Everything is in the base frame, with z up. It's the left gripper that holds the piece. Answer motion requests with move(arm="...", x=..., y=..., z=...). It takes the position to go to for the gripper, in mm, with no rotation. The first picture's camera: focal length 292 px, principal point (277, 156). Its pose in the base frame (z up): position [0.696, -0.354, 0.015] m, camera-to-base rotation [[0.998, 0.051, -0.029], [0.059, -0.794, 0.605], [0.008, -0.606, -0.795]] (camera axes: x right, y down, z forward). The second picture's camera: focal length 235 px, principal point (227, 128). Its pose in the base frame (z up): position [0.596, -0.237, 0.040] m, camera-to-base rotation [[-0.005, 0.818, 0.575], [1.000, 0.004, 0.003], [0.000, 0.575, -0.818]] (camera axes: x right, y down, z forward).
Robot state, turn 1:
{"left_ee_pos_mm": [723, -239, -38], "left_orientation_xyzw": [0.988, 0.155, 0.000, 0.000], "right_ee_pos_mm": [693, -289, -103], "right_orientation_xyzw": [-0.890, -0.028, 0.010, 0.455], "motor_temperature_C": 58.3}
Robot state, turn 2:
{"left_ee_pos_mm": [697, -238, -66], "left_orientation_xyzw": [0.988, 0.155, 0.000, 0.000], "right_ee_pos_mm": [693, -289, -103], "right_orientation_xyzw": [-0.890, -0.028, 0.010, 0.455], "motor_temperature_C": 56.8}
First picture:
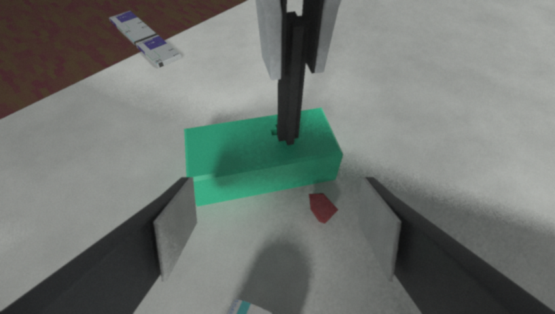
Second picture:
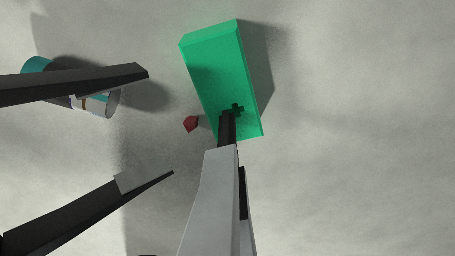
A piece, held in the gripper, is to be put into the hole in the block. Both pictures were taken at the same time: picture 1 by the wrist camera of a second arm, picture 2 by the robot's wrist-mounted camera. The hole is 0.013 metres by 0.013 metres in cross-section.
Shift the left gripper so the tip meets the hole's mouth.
move(arm="left", x=693, y=-231, z=-68)

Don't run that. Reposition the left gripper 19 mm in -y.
move(arm="left", x=697, y=-257, z=-66)
